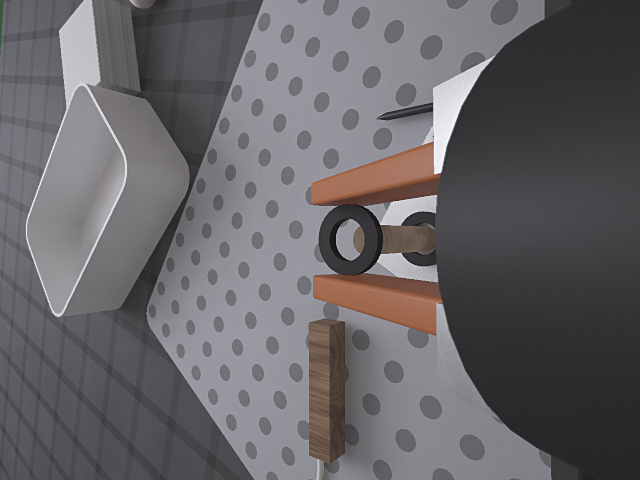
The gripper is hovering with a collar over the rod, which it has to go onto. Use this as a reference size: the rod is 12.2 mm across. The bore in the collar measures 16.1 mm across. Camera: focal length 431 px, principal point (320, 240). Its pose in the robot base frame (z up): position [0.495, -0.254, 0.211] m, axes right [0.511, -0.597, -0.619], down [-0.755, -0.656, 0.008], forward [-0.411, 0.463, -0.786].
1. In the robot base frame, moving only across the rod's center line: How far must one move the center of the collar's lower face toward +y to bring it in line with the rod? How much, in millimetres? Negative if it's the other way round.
-1
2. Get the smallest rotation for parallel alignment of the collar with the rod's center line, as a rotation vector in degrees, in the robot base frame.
[0, 0, 0]
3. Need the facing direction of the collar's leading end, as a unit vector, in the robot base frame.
[0.00, 0.00, -1.00]
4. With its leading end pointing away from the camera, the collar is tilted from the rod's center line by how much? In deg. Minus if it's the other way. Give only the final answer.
0.0
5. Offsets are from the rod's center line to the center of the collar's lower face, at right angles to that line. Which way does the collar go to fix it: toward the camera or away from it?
Toward the camera, 2 mm.
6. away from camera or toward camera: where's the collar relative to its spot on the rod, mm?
away from camera, 2 mm
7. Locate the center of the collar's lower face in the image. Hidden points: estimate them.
(352, 239)
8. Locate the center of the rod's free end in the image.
(365, 239)
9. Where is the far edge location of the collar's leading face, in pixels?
(324, 240)
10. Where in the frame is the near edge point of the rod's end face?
(379, 239)
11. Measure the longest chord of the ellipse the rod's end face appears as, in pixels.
31
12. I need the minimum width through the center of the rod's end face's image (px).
26
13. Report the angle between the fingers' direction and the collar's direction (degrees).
61.5
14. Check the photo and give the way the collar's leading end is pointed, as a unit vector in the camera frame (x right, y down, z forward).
[0.62, -0.01, 0.79]
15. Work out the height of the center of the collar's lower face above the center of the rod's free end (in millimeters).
7
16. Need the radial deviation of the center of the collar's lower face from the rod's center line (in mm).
2
